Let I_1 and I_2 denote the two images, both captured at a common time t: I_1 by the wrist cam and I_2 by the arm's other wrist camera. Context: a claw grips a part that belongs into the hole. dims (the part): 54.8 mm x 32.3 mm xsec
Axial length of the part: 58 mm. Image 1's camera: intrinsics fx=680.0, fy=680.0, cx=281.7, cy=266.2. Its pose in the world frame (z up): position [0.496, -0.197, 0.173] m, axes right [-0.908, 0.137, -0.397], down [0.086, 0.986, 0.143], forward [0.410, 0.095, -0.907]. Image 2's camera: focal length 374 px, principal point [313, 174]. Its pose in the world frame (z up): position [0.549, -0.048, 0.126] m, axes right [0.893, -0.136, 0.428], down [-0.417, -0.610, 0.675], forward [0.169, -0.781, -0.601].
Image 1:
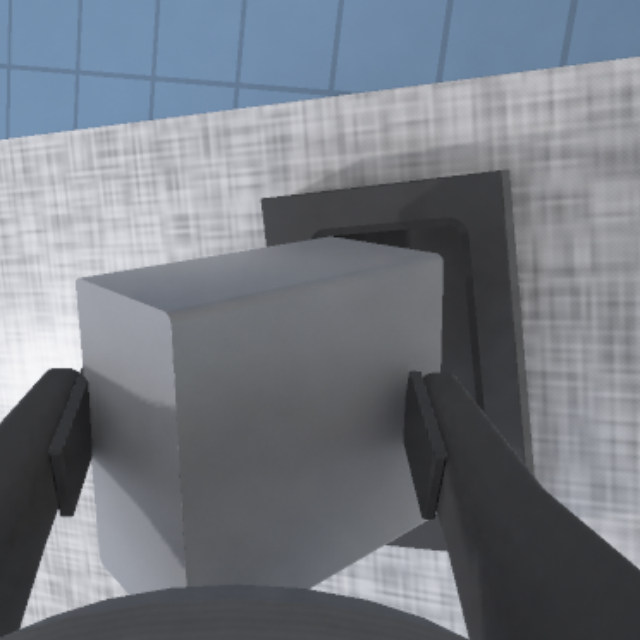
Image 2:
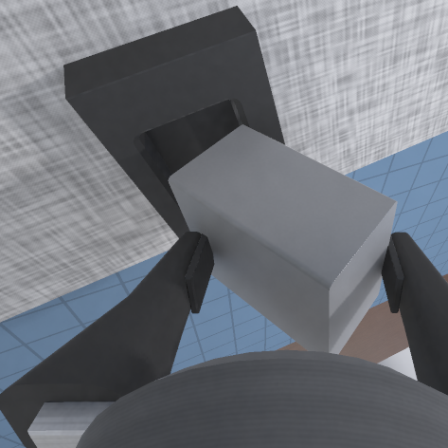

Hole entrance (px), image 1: [396, 350]
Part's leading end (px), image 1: [379, 370]
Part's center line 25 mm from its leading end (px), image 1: [289, 402]
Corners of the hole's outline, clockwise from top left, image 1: [315, 237], [458, 225], [480, 469], [340, 461]
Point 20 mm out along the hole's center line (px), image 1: [372, 375]
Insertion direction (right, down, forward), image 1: [0.40, -0.14, 0.91]
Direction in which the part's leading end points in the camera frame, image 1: [0.78, -0.15, 0.61]
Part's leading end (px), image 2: [225, 204]
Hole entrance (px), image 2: [214, 172]
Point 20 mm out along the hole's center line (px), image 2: [229, 208]
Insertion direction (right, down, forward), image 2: [-0.43, -0.67, 0.60]
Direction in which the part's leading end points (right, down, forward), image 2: [-0.80, -0.42, 0.44]
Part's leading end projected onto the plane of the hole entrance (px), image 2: [212, 172]
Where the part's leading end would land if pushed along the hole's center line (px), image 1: [398, 350]
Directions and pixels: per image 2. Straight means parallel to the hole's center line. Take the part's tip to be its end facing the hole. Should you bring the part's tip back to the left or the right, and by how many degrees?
The right, 27.7°
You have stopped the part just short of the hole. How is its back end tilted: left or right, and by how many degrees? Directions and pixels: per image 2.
Right, 27.7°
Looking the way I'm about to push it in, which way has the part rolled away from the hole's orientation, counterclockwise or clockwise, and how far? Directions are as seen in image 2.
Clockwise, 8.0°.
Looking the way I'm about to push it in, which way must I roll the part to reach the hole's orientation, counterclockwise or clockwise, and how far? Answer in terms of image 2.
Counterclockwise, 8.0°.
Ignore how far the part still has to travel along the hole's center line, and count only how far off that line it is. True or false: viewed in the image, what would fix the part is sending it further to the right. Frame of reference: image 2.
True
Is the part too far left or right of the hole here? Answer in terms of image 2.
left
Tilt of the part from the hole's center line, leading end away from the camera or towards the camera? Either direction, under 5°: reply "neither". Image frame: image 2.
neither
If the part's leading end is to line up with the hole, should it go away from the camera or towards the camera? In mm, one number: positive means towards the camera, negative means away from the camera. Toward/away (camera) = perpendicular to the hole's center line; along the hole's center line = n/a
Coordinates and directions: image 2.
0.2
